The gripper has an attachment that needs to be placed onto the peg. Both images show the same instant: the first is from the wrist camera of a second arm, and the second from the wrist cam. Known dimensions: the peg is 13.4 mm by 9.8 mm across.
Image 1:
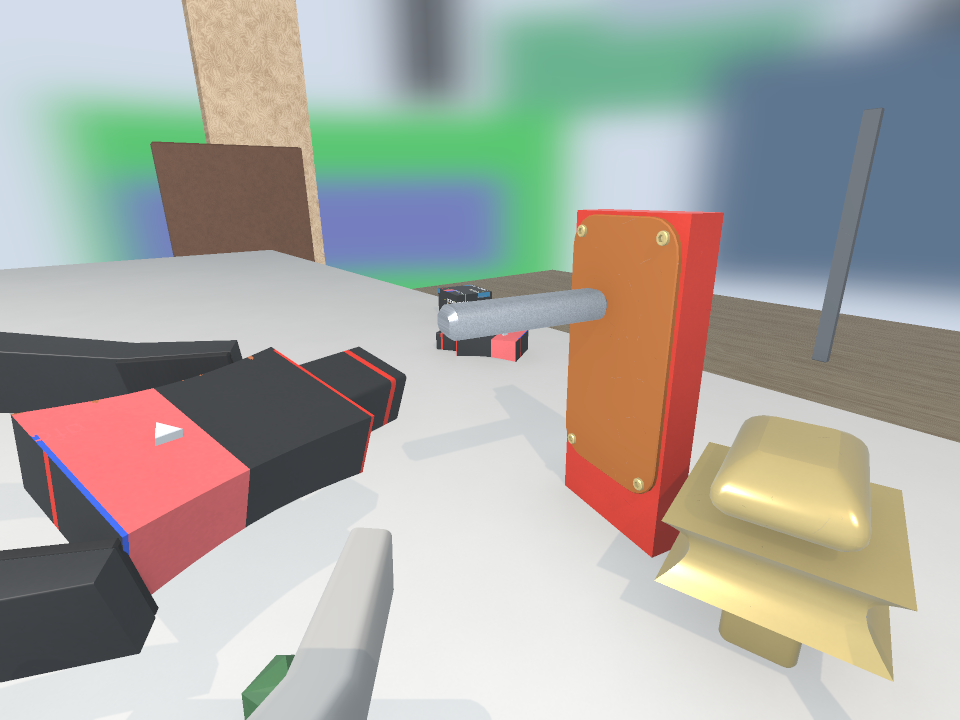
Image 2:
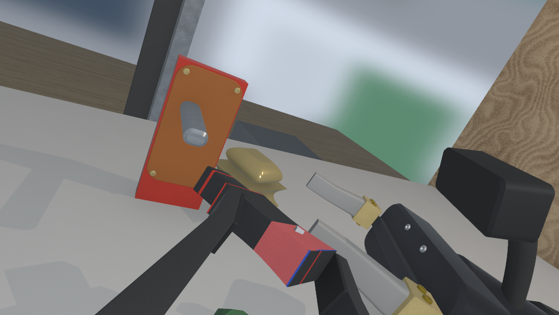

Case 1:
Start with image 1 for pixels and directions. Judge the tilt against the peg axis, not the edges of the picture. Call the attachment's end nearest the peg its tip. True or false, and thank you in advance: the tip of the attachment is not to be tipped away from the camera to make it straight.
True

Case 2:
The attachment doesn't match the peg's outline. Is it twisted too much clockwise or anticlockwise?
clockwise

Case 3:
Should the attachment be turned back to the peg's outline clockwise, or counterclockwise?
counterclockwise

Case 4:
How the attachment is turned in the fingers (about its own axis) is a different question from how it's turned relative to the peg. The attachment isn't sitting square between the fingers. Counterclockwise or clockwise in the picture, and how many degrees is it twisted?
Counterclockwise, 3°

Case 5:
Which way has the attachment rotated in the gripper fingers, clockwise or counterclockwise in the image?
Counterclockwise

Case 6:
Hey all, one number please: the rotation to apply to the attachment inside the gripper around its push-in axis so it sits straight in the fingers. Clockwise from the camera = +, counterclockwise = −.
3°

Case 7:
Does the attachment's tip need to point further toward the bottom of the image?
Yes

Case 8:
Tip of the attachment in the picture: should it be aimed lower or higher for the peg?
lower

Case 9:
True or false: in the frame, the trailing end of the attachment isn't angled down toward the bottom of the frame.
False

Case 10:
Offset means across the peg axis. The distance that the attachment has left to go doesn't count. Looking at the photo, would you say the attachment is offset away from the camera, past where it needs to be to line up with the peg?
No

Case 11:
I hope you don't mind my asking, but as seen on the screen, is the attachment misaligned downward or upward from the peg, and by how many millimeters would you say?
Downward, 13.3 mm

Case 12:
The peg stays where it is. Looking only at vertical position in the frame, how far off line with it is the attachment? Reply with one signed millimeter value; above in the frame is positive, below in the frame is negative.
-13.3 mm
